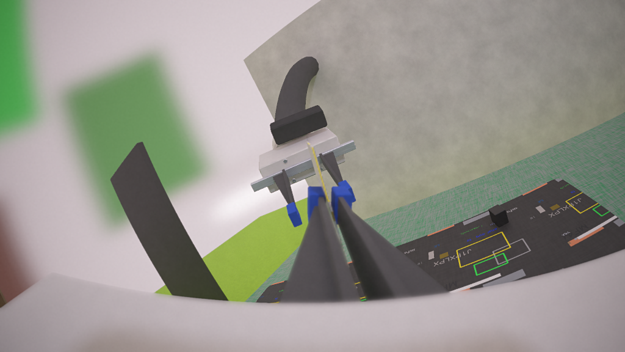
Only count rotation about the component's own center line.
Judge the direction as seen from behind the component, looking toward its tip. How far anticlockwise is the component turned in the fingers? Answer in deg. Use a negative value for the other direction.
+17.5
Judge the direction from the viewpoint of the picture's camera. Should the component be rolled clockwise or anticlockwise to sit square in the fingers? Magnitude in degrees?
17.5° clockwise
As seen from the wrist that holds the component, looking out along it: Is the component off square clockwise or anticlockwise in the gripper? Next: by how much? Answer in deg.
17.5° anticlockwise
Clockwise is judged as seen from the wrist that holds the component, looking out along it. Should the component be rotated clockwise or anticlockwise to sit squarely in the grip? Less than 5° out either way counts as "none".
clockwise
